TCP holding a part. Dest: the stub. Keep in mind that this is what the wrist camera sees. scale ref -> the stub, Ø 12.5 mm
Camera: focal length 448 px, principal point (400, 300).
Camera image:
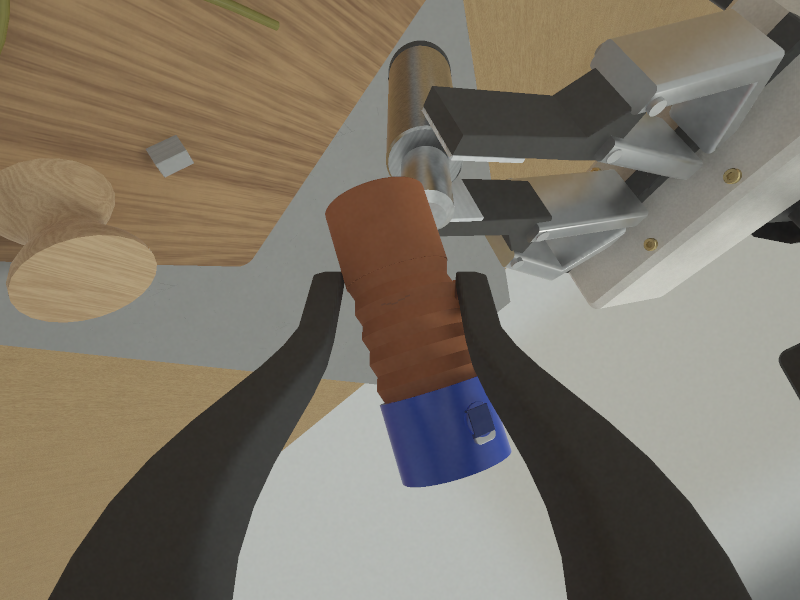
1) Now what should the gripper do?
Swing the part's back end 16.7° left and 29.4° closer to the camera, pivoting on its leading end. Move the part 12 mm right and 9 mm farther from the camera. Then guide it straight on.
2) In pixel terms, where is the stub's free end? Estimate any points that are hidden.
(428, 217)
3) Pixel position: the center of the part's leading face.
(374, 202)
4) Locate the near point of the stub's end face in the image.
(428, 202)
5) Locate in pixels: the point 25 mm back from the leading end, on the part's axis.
(409, 316)
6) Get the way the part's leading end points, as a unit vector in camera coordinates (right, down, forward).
[-0.29, -0.94, 0.17]
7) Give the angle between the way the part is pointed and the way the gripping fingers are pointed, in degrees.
46.9
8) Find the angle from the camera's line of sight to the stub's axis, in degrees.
40.5
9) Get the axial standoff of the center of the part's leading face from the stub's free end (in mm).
6
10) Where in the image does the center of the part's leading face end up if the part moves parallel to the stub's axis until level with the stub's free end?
(375, 185)
